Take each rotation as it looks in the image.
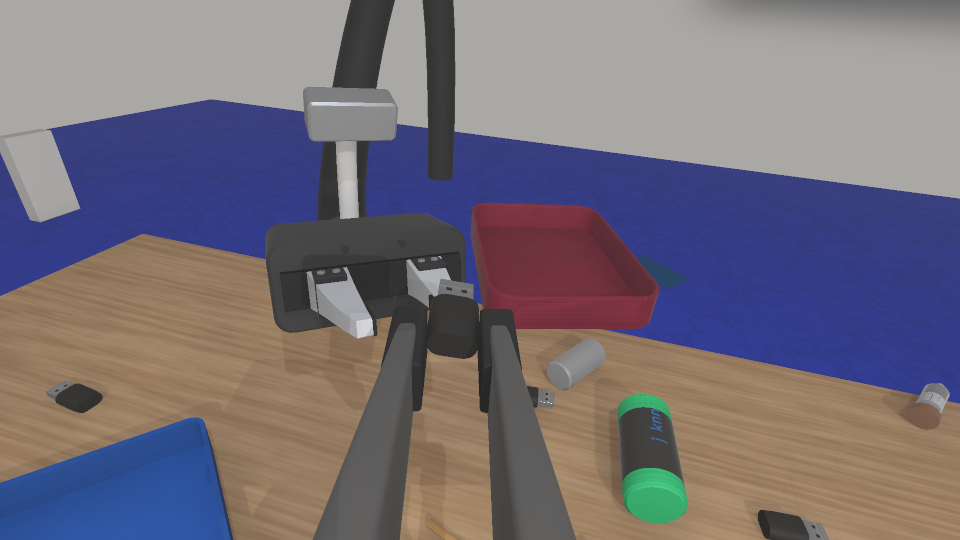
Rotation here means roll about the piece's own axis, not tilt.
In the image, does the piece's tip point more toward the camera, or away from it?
Away

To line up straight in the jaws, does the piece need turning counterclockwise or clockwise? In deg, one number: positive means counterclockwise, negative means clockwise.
9.1

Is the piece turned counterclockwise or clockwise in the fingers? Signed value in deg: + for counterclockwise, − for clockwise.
-9.1
